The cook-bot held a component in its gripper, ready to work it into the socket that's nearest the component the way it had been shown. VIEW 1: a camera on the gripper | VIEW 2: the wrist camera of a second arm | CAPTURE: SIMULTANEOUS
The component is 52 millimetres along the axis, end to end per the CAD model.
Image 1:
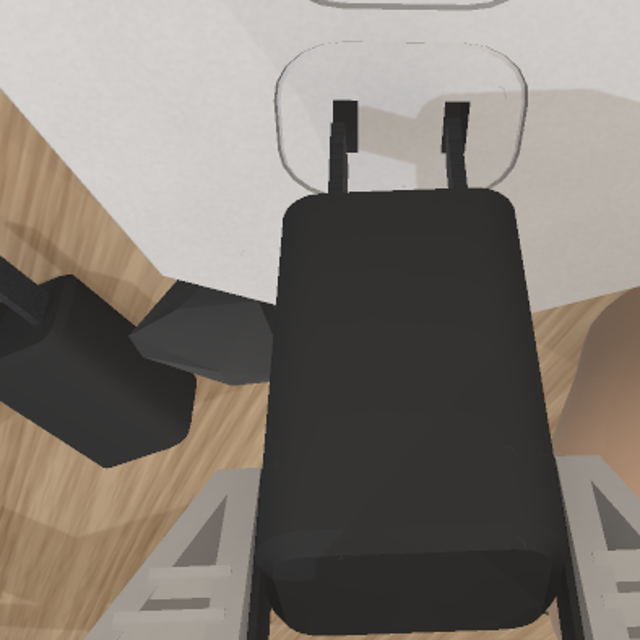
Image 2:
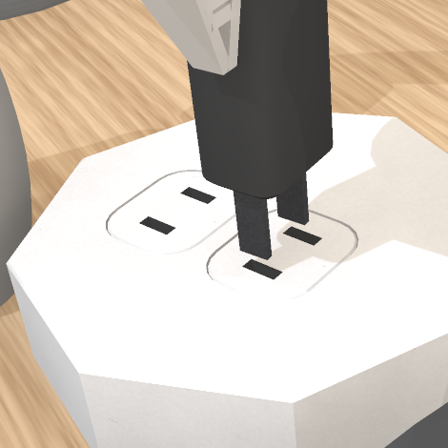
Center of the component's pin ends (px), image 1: [396, 140]
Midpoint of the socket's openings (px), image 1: [400, 127]
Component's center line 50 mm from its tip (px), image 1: [412, 565]
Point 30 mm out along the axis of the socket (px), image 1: [409, 330]
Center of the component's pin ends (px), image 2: [275, 237]
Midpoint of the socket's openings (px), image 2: [282, 252]
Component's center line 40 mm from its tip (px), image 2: [257, 41]
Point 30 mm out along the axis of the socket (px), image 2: [271, 113]
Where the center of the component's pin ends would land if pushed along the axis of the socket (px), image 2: [276, 252]
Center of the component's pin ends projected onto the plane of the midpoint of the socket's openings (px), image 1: [395, 120]
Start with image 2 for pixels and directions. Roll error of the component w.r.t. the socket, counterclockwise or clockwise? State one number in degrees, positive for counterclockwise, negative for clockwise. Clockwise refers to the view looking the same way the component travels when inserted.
3
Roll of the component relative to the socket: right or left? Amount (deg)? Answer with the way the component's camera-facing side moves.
Right, 3 deg
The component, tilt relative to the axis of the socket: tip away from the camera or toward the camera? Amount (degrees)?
0 deg
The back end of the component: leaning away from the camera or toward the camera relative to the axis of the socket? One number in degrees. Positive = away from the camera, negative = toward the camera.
0
